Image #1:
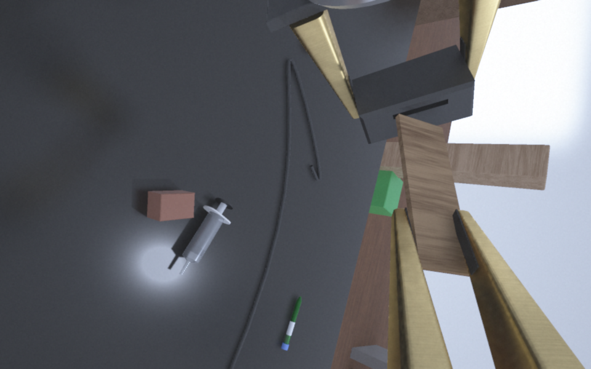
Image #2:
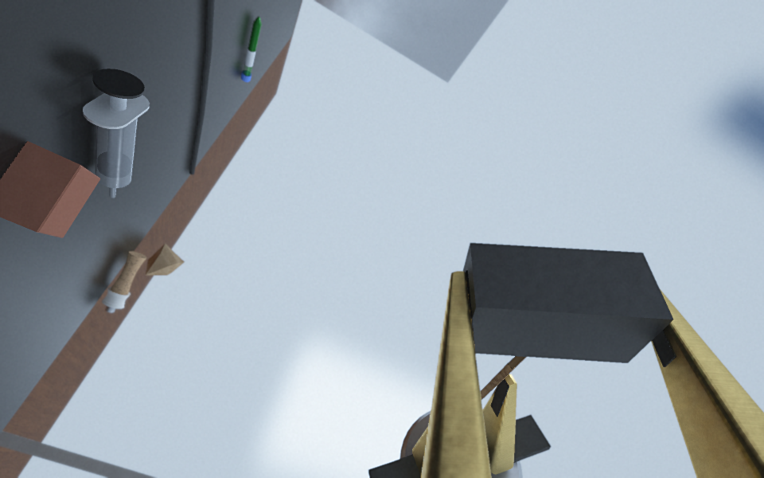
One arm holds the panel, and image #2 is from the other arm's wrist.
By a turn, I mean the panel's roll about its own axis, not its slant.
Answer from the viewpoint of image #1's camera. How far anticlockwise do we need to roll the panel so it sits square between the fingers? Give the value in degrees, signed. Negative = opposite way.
22

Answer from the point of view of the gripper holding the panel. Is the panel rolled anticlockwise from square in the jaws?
No

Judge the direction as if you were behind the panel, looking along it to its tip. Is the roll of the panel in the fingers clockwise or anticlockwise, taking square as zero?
Clockwise

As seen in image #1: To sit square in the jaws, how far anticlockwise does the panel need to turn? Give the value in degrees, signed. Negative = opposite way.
22
